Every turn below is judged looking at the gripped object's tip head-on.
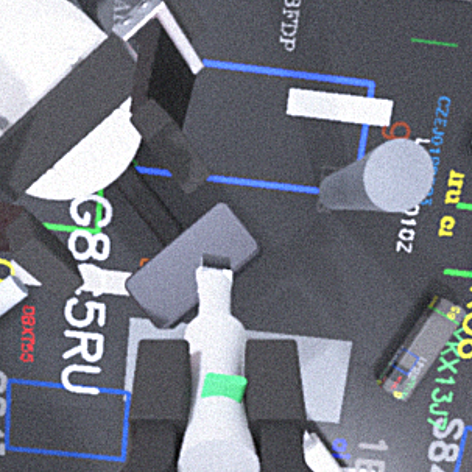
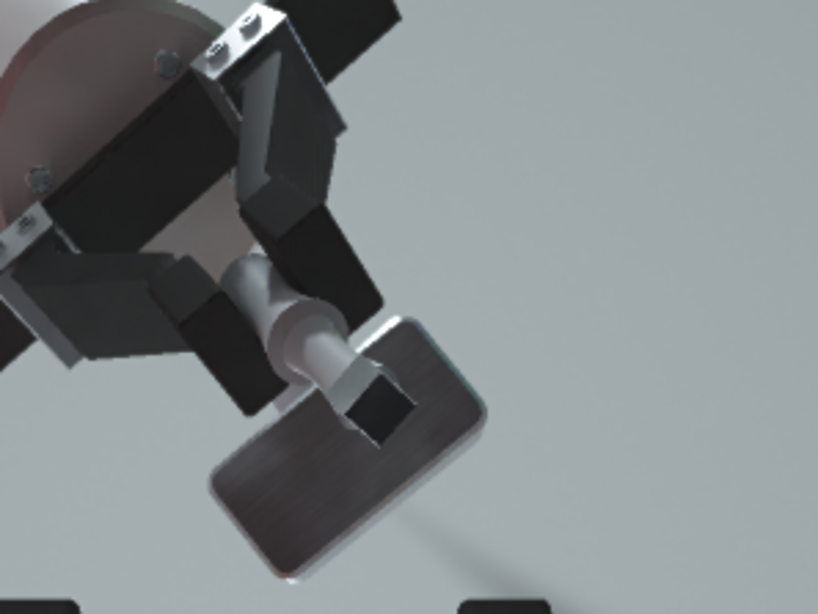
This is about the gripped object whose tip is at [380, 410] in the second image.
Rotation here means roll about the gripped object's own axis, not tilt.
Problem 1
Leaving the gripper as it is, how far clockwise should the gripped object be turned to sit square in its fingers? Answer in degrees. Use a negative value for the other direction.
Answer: 11.0
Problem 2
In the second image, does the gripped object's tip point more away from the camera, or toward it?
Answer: Toward
